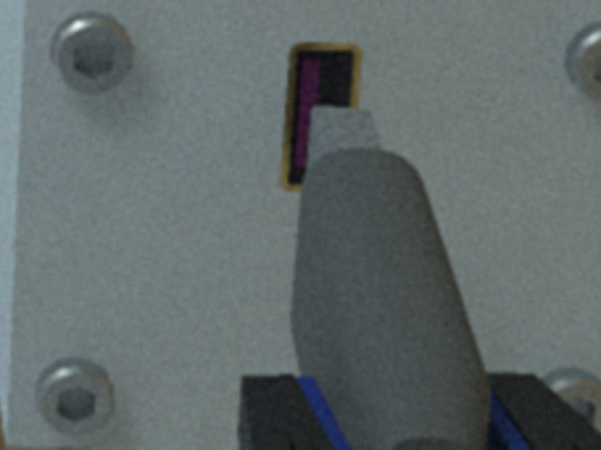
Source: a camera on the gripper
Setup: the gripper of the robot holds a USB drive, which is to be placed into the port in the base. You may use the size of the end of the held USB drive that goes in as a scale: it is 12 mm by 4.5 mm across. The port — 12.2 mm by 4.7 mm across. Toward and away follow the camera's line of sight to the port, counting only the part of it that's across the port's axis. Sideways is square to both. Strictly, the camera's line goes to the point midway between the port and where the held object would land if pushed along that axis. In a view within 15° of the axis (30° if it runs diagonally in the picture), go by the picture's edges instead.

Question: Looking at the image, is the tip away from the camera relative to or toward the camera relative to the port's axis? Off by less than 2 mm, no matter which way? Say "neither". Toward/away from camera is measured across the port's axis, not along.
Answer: neither
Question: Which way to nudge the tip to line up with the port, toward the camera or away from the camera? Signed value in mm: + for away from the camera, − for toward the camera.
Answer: -0.5
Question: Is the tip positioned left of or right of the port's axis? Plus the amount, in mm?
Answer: left, 1.0 mm
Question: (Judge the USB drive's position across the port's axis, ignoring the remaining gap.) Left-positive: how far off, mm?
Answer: 1.0 mm
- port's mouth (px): [320, 118]
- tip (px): [335, 175]
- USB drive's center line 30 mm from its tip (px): [392, 396]
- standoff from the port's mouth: 8.2 mm
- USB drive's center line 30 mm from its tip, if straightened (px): [441, 386]
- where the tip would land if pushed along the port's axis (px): [311, 128]
